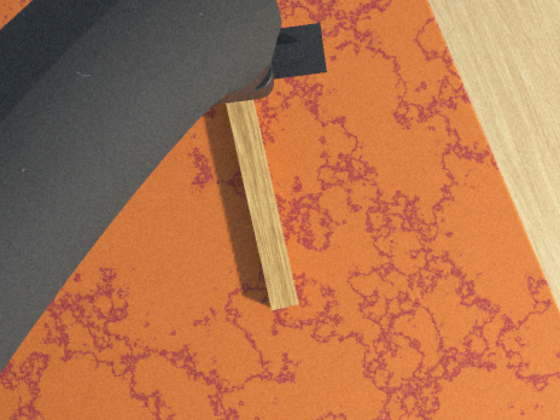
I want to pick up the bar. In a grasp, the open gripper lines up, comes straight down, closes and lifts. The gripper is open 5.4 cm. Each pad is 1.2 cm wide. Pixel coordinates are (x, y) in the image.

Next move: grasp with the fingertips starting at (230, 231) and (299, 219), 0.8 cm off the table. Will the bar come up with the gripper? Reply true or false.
true
